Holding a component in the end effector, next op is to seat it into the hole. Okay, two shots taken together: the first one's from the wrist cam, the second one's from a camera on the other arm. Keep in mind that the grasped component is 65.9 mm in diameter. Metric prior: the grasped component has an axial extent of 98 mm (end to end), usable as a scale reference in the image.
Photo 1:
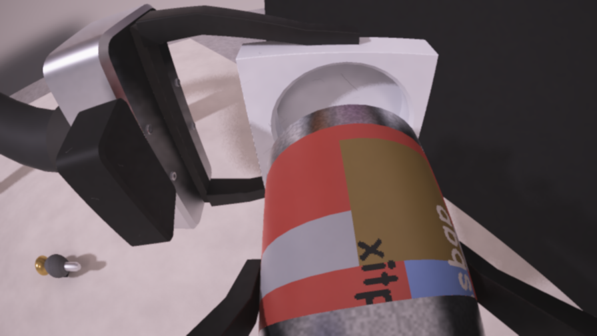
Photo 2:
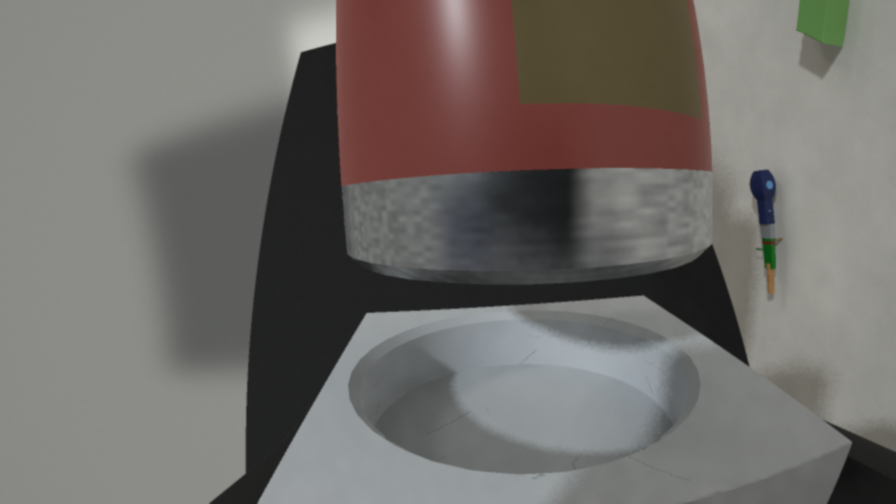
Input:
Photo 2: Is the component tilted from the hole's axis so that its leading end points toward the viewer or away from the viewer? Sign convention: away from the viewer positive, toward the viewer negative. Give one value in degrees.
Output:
-1
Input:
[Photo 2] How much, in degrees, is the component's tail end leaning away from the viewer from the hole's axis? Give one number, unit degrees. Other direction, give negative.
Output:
1
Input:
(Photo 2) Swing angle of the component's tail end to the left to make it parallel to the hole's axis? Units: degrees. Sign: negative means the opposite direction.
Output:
0
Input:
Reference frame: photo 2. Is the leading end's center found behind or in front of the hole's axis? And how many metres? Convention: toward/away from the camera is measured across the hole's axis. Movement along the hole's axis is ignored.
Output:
0.002 m in front
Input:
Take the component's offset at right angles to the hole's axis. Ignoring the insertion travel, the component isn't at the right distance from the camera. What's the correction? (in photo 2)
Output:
Move it farther from the camera.
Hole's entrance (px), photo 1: (343, 127)
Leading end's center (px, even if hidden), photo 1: (345, 165)
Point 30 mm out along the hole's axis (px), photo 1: (351, 173)
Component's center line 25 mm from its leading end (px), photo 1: (353, 214)
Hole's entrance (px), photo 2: (524, 363)
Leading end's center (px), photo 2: (529, 246)
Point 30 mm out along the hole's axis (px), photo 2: (522, 215)
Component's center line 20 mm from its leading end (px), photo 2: (524, 137)
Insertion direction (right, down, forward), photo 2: [0.05, 0.98, 0.19]
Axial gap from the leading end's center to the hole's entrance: 0.024 m
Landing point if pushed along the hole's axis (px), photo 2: (530, 367)
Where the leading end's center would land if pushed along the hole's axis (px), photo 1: (339, 129)
